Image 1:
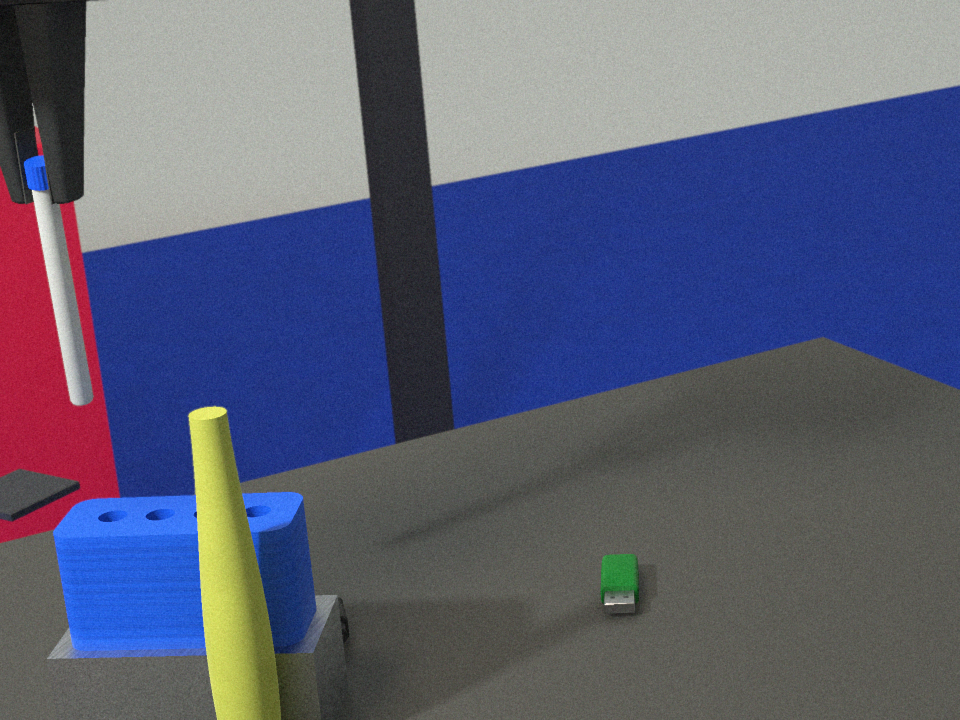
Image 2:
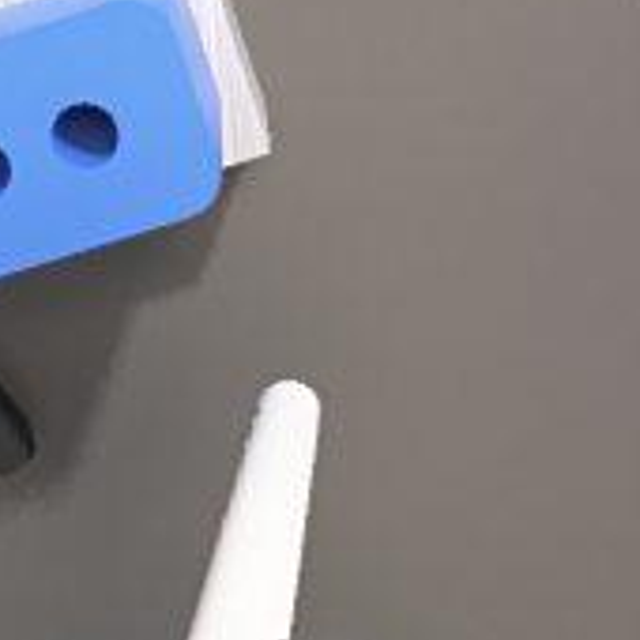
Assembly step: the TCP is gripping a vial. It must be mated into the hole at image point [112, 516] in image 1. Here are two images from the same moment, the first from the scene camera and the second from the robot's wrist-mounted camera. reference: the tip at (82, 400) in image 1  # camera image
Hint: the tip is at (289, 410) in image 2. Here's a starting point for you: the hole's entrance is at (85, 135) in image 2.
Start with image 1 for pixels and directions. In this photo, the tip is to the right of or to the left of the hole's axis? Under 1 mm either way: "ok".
left
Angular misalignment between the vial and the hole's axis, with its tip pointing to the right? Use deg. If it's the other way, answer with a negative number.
1.0
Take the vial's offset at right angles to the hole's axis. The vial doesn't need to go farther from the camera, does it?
No, it doesn't.
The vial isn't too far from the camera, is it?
Yes, it is.
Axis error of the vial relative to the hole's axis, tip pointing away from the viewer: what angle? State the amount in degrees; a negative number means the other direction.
10.9
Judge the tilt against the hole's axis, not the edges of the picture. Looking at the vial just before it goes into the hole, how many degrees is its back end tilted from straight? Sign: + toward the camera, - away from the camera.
+10.9°
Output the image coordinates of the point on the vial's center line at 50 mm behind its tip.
(61, 282)
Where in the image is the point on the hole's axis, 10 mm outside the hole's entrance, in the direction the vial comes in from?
(108, 490)
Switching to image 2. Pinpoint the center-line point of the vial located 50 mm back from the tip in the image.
(258, 548)
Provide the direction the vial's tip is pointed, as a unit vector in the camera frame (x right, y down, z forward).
[0.11, -0.12, 0.99]
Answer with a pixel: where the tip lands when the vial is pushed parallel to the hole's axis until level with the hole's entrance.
(281, 324)
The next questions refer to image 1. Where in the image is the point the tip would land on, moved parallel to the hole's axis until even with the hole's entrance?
(94, 477)
